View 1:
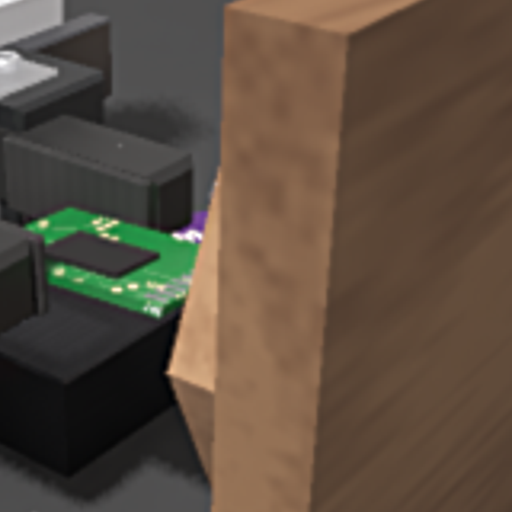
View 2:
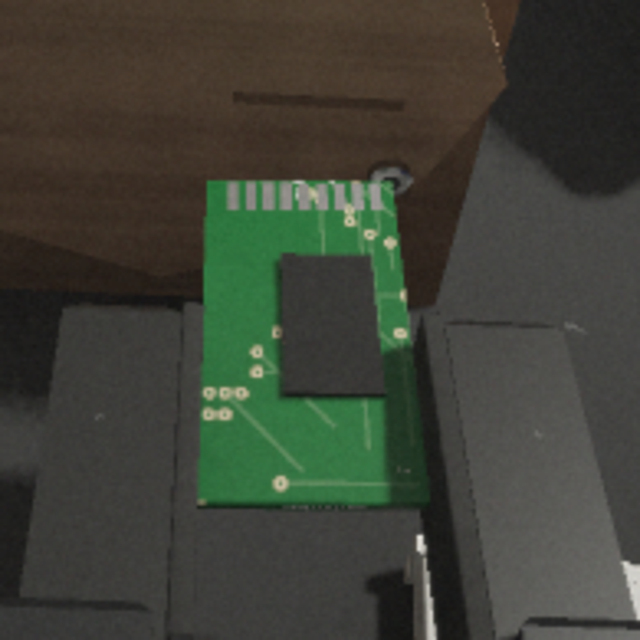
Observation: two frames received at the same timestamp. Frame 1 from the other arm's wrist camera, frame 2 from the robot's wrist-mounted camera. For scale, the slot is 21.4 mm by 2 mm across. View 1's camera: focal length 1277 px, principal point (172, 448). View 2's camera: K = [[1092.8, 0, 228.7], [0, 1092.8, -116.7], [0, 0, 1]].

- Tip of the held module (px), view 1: (208, 286)
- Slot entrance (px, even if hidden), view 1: (276, 328)
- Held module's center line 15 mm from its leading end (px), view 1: (122, 261)
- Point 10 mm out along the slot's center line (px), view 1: (213, 304)
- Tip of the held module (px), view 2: (299, 184)
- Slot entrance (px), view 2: (319, 101)
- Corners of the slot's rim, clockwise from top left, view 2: (233, 92), (405, 100), (403, 111), (232, 103)
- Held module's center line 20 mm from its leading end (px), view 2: (306, 352)
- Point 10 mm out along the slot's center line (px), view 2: (323, 165)
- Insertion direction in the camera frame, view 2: [0.01, -0.58, 0.81]
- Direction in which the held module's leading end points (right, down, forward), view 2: [0.01, -0.63, 0.78]
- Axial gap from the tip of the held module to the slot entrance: 13 mm
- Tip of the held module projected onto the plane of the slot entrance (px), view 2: (294, 98)
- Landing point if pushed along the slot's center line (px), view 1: (289, 316)
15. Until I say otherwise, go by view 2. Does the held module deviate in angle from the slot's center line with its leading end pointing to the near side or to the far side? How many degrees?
4° to the near side
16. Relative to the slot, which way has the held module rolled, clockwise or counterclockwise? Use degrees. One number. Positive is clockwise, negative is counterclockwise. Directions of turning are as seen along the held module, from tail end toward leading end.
-4
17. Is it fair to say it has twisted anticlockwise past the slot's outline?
Yes
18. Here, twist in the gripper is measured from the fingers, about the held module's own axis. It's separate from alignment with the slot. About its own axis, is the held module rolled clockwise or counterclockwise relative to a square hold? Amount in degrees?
4° counterclockwise
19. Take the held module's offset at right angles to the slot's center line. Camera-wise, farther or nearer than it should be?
Nearer
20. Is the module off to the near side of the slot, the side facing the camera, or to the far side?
near
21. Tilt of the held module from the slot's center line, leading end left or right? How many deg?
0°
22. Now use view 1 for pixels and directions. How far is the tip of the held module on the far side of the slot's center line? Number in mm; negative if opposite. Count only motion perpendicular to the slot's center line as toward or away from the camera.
2
